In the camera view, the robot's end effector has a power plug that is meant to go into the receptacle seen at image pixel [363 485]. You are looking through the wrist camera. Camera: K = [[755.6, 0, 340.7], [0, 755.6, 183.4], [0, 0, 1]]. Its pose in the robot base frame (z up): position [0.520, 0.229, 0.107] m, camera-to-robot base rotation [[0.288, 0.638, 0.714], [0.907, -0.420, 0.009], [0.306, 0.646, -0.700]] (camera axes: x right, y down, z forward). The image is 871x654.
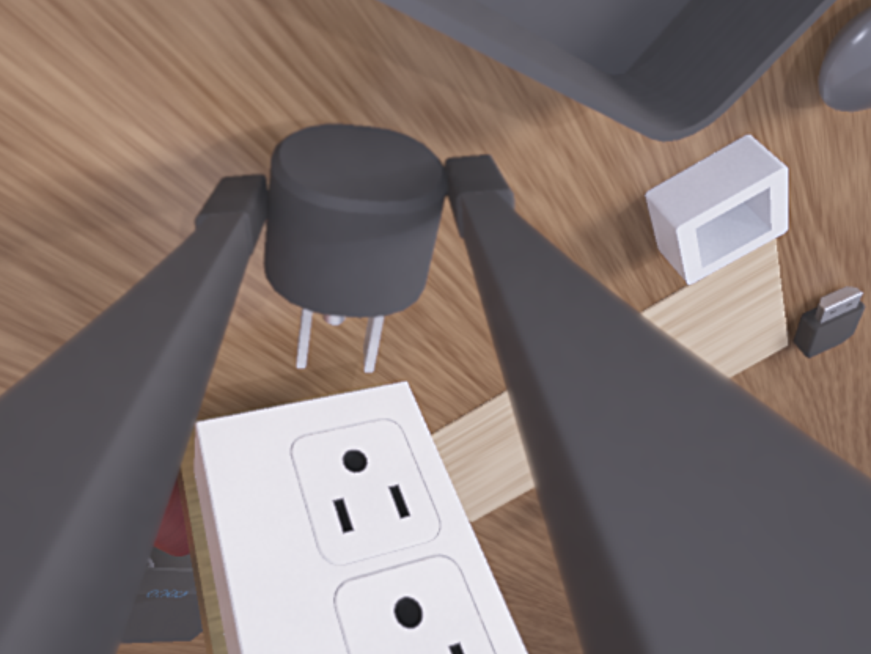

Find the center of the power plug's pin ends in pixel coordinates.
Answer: (333, 339)
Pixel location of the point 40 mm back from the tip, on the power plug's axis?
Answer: (360, 166)
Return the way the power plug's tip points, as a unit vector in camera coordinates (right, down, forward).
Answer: [-0.11, 0.83, 0.54]
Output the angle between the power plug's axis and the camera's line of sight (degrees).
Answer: 45°
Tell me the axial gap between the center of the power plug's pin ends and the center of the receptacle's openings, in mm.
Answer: 34.5 mm
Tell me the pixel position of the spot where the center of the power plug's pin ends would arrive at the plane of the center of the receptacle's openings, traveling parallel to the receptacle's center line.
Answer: (312, 435)
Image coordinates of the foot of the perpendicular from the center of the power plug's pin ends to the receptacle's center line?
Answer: (393, 391)
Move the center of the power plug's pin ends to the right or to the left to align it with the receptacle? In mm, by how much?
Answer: Right, 13.6 mm
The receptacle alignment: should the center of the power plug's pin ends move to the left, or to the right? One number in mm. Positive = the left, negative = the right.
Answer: -13.6
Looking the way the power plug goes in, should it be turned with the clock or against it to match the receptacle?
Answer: Against it
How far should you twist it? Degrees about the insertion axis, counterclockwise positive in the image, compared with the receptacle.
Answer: +17
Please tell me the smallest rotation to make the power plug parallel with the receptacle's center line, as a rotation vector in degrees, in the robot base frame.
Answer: [3, 6, 1]
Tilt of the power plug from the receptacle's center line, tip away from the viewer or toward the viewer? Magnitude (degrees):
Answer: Toward, 6°
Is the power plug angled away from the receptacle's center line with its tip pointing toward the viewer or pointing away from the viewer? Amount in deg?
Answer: Toward, 6°
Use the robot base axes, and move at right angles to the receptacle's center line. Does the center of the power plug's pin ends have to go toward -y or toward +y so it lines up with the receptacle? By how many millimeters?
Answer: +y, 6.6 mm
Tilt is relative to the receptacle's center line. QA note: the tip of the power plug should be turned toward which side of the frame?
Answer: Left
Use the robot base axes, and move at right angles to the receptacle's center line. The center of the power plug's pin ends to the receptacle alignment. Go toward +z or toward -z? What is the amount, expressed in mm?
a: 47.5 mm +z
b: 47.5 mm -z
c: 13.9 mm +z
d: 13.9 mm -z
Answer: c
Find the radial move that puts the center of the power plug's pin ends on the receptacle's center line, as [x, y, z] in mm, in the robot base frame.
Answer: [3.3, 6.6, 13.9]
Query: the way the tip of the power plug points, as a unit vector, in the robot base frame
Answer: [0.89, -0.45, 0.12]
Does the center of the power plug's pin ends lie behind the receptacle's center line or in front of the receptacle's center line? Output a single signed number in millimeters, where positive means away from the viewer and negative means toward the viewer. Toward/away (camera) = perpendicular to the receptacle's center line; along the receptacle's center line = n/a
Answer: 8.0
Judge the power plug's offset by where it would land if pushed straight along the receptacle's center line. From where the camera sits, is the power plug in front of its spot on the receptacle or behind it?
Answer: behind
